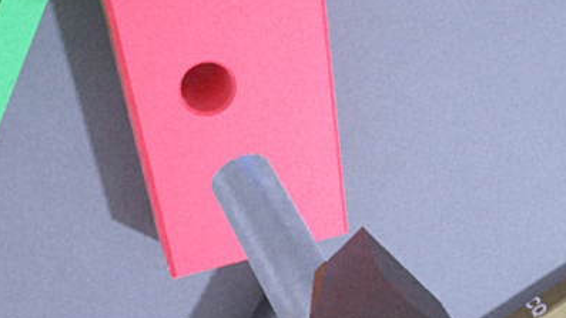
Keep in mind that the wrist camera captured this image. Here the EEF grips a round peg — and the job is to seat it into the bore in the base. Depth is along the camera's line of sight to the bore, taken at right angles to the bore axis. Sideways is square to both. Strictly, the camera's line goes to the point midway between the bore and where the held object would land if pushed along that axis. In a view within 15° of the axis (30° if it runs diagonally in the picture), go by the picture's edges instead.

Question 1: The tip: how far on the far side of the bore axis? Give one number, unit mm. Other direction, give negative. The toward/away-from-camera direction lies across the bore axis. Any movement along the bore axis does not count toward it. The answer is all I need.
-5
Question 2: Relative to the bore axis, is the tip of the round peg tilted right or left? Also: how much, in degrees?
left, 1°
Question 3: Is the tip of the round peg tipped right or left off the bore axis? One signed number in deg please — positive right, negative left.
-1
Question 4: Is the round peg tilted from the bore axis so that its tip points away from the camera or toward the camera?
toward
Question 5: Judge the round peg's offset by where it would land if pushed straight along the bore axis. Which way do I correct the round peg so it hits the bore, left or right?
right
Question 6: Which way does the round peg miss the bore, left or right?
left
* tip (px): (241, 177)
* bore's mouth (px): (207, 88)
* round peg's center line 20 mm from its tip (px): (300, 284)
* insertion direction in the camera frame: [-0.34, -0.55, 0.77]
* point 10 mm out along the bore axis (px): (219, 112)
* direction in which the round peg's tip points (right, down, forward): [-0.45, -0.75, 0.48]
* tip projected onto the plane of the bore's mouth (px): (186, 70)
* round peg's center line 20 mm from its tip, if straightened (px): (279, 252)
